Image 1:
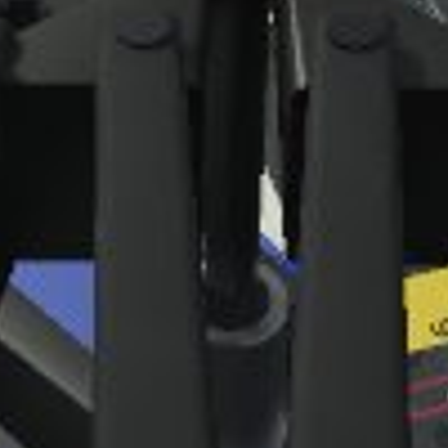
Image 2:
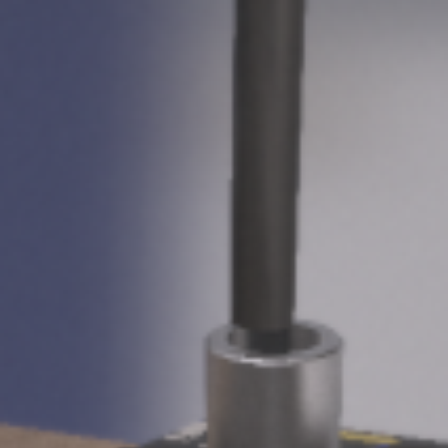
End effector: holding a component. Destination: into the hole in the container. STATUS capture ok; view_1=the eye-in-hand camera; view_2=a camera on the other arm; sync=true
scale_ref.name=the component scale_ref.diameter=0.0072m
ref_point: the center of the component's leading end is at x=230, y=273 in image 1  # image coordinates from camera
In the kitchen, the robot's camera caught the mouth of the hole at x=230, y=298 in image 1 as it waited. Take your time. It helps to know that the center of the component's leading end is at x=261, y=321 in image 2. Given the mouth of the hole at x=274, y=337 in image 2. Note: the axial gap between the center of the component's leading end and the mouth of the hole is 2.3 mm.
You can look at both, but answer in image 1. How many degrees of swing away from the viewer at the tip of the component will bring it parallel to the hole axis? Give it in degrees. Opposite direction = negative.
-2

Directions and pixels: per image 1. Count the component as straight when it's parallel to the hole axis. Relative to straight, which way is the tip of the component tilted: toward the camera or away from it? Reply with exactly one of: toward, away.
away

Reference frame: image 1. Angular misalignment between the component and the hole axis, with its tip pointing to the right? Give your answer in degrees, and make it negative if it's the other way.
-1

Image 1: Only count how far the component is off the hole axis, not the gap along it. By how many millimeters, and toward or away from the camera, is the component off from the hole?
2 mm away from the camera.

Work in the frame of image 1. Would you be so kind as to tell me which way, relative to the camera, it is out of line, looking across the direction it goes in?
Away from the camera

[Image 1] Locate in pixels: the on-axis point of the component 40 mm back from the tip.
x=238, y=37

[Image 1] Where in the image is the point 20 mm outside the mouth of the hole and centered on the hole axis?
x=232, y=184

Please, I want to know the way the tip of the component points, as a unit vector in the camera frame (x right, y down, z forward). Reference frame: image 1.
[-0.02, 0.82, 0.57]

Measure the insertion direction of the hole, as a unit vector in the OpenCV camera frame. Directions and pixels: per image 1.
[-0.01, 0.84, 0.54]

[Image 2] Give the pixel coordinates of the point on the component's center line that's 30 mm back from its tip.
x=269, y=29

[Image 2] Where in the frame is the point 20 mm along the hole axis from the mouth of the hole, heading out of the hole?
x=275, y=154

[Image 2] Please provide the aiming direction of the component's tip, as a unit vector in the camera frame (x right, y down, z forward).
[-0.02, 0.91, 0.42]

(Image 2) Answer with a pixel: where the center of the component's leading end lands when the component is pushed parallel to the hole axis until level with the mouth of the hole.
x=261, y=342

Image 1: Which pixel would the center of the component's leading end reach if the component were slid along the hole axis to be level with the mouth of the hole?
x=230, y=286
